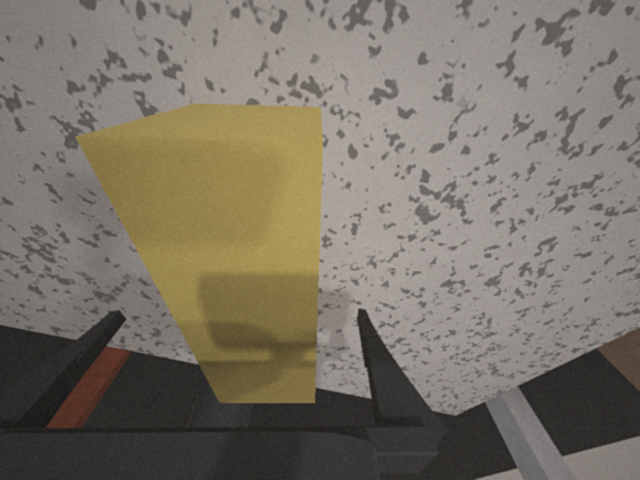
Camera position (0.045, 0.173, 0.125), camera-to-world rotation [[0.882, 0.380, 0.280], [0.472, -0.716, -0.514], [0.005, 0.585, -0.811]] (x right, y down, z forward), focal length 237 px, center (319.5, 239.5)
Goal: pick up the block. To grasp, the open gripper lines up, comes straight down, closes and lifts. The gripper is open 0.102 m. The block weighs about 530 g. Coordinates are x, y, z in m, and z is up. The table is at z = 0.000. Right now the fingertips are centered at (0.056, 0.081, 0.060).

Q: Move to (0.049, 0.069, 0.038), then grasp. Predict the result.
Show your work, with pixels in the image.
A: Open fingertips: (136, 287) and (328, 285)
Their height above the table: 0.038 m
Way in: clear.
The fingers overlap it by 0.028 m from their tips.
Width at the pads: 0.058 m
Once gripped, the pads press on it head-on.
Weight: about 530 g
Center of mass: (263, 274), 0.004 m horizontally from the middle of where it's gripped
The pads can hold that.
Answer: It's held firmly, and lifts cleanly.

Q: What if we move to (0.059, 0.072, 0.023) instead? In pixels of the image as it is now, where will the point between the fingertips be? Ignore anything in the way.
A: (258, 269)

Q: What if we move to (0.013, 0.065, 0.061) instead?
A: (129, 305)
